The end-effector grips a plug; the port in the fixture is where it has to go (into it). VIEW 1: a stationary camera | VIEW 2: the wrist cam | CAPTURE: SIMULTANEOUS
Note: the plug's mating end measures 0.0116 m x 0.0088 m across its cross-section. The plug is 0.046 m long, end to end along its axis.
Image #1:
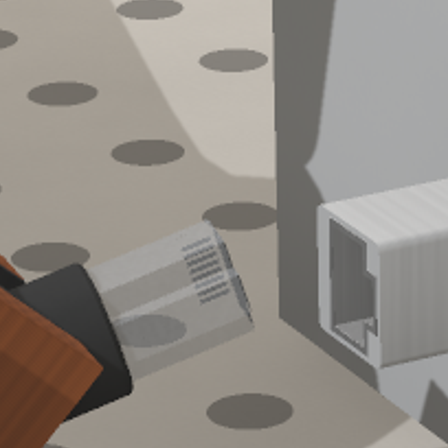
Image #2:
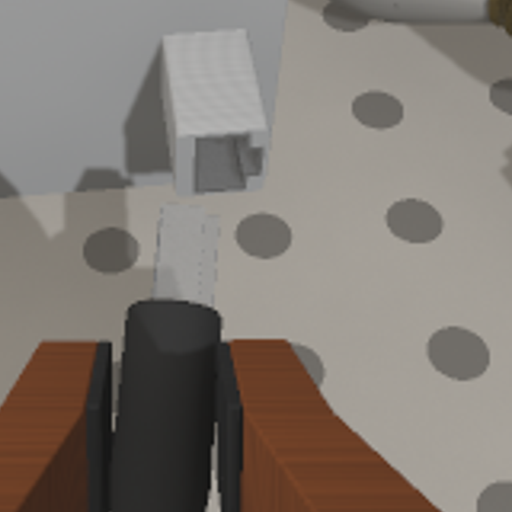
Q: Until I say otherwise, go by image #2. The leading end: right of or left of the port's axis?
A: left

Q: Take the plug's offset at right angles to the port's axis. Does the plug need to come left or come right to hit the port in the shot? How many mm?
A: Right, 7.2 mm

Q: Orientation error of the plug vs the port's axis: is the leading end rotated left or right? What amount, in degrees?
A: right, 13 degrees

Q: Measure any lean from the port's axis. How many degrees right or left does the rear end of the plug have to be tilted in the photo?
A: 13° right.

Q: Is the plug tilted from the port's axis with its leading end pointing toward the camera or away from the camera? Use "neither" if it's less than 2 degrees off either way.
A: toward

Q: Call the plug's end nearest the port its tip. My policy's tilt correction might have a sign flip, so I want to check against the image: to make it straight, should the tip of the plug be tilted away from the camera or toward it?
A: The tip should be tilted away from the camera.

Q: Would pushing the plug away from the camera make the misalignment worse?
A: No

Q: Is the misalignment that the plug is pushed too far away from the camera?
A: No
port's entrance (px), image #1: x=348, y=286
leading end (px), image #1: x=232, y=274
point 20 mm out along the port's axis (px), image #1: x=184, y=322
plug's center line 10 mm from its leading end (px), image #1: x=149, y=309
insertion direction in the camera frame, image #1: [0.90, -0.18, 0.40]
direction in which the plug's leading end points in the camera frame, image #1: [0.92, -0.38, 0.12]
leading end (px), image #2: x=182, y=217
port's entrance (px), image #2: x=221, y=164
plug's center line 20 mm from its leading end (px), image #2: x=171, y=347
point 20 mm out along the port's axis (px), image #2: x=240, y=268
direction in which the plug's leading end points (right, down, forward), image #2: [0.10, -0.94, 0.34]
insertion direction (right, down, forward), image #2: [-0.08, -0.80, 0.60]
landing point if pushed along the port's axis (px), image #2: x=175, y=163
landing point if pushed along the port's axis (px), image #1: x=317, y=256

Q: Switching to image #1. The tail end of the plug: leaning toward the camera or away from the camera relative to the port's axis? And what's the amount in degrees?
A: away, 17 degrees

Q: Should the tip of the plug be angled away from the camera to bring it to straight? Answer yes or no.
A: yes

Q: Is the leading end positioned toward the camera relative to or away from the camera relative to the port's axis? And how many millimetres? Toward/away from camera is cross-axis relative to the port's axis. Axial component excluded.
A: away, 6.2 mm

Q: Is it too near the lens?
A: No
